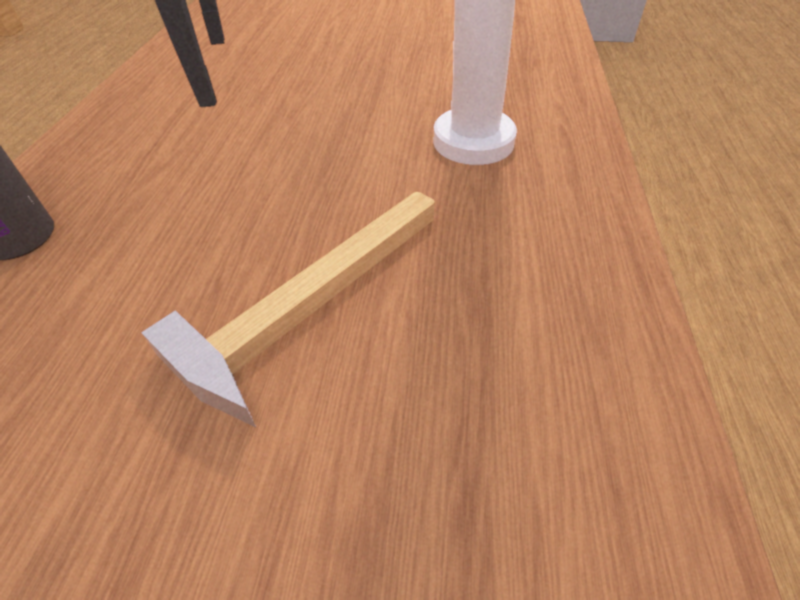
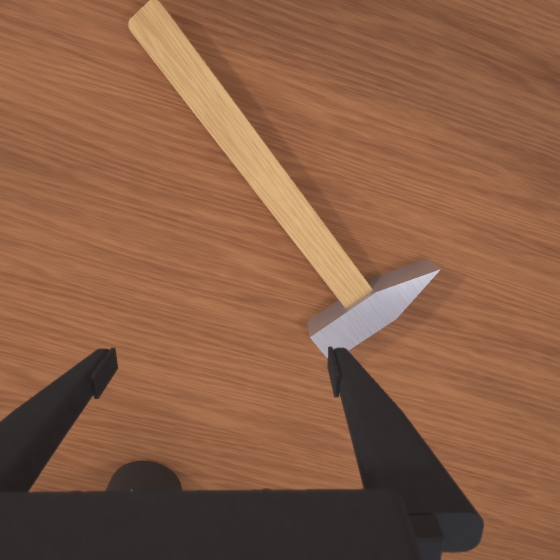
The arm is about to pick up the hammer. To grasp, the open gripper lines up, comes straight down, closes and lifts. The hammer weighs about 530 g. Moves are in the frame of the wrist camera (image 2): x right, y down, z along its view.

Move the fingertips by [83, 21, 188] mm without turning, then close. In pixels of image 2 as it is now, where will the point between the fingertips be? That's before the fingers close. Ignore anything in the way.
[358, 341]

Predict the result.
A finger catches its edge, and pushes it aside.

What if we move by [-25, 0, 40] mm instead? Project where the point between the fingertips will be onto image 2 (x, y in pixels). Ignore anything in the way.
[181, 340]

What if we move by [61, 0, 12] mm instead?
[383, 351]
